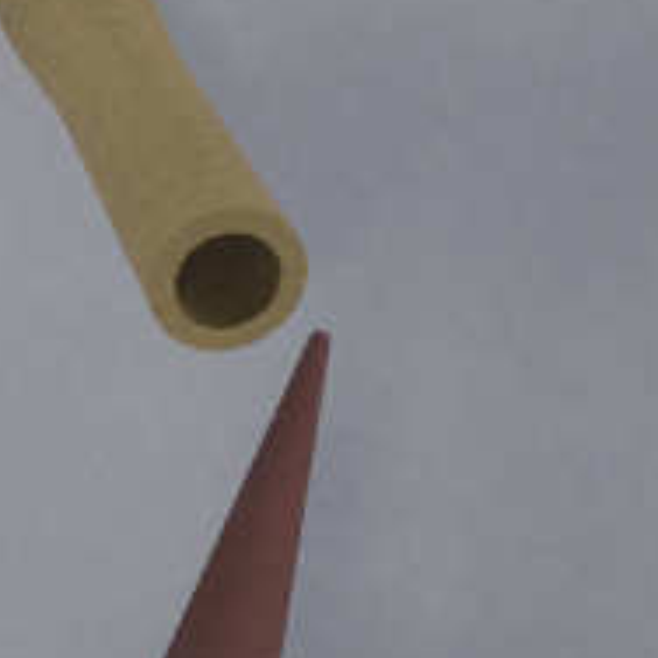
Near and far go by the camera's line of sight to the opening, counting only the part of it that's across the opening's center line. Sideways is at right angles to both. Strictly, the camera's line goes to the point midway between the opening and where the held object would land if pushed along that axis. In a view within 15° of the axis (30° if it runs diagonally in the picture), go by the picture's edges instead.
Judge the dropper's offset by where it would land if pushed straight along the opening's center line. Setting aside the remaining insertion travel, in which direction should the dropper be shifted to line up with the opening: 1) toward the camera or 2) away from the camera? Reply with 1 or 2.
2
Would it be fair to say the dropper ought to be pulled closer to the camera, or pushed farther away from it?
pushed
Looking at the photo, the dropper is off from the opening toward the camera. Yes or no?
Yes
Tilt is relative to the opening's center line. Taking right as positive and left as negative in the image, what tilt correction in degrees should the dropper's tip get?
-31°
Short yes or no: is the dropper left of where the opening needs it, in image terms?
No
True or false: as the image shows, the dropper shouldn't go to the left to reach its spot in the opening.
False
